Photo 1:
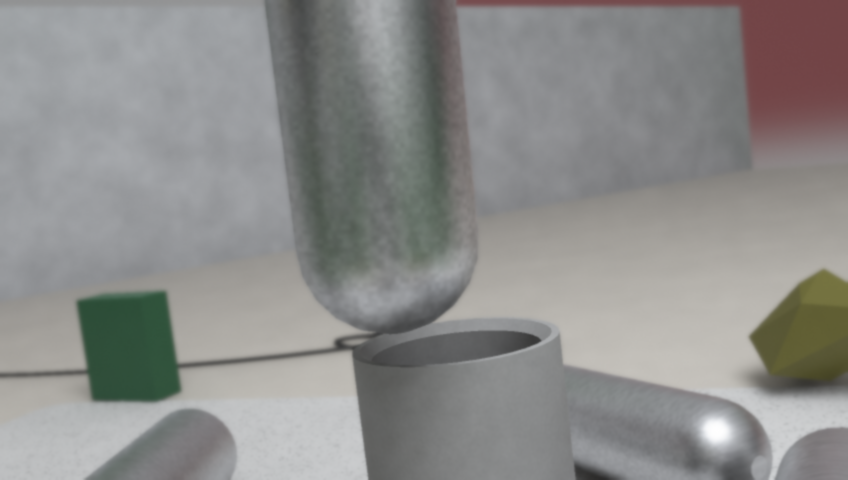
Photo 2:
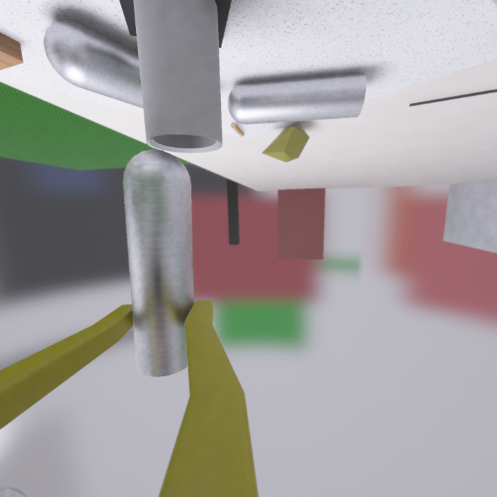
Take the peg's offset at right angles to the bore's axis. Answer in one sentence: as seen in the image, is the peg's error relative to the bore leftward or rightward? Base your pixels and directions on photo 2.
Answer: Its error is leftward.

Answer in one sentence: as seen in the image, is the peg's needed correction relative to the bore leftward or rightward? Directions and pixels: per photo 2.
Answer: Its needed correction is rightward.

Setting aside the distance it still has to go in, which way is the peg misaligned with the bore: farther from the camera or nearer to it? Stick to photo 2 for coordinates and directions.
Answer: Nearer

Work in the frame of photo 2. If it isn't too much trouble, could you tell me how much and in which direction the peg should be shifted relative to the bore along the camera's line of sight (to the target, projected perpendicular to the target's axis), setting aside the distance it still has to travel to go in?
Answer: 11.8 mm away from the camera

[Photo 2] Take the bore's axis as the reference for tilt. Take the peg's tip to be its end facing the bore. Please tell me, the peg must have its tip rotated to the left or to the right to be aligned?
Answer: To the left.
